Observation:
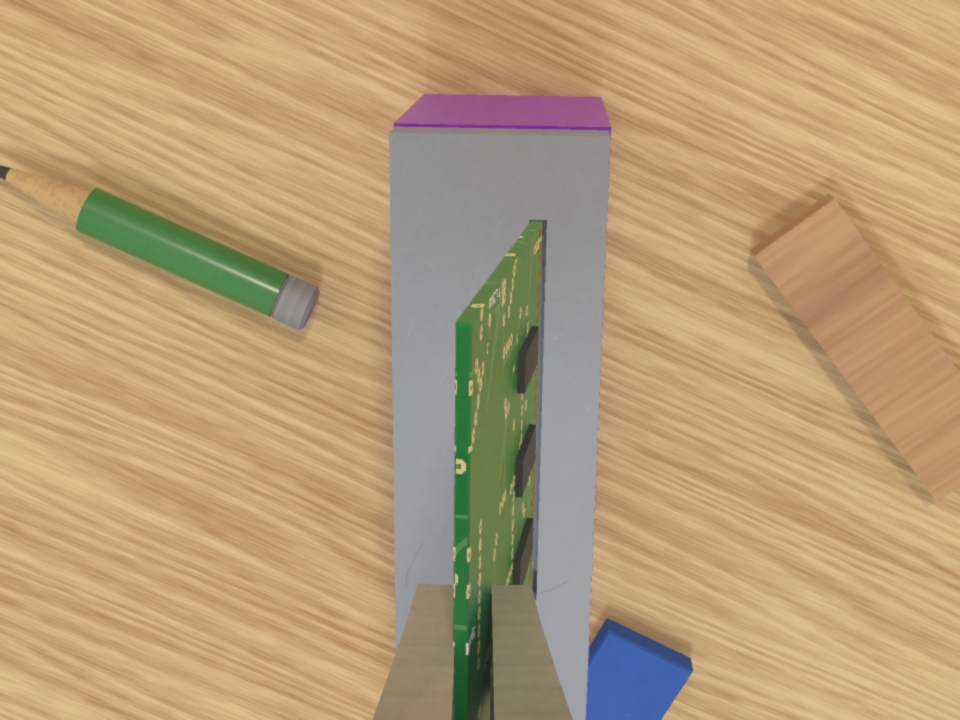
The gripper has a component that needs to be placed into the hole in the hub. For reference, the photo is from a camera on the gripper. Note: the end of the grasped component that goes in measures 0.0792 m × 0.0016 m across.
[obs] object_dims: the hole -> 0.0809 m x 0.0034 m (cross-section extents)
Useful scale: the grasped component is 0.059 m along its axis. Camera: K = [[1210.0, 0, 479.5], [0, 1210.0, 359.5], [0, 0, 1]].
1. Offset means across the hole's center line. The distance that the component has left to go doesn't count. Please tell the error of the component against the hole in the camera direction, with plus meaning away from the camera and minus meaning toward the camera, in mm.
-12.6 mm

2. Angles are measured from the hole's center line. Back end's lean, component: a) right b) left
b

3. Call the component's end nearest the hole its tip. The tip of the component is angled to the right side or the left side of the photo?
It is angled to the right side.

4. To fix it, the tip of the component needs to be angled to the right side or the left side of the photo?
It needs to be angled to the left side.

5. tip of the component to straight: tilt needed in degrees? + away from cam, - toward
-2°

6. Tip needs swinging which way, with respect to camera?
Toward the camera.

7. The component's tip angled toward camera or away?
away
